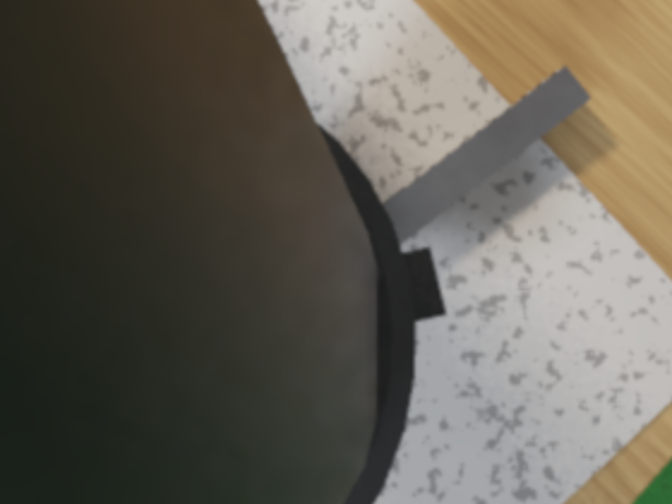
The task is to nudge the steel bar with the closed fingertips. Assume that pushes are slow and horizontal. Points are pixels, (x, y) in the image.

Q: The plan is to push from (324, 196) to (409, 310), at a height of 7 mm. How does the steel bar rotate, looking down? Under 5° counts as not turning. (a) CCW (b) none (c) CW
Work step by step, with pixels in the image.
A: In the image, it goes mostly down.
The center of mass is at (455, 174).
The push's line passes left of the center of mass.
Pushing down, left of the center of mass, turns it counterclockwise.
Answer: a
